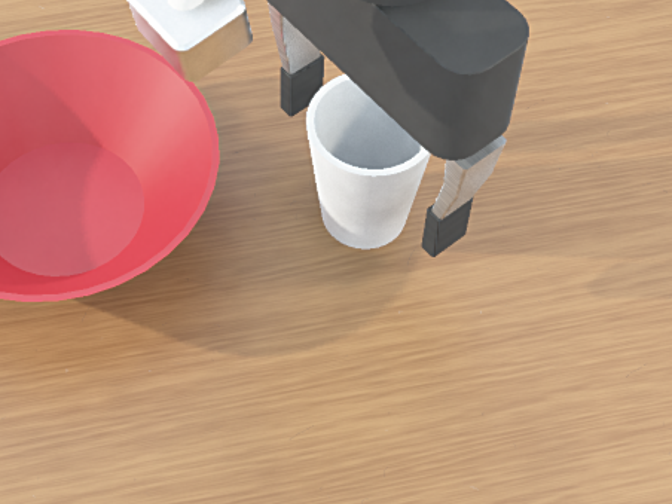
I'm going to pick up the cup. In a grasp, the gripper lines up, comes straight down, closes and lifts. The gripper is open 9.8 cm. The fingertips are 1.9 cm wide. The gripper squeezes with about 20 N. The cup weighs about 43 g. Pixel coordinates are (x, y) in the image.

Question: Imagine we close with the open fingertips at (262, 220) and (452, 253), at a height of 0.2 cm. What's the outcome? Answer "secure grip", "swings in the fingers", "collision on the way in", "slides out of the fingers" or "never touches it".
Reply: secure grip
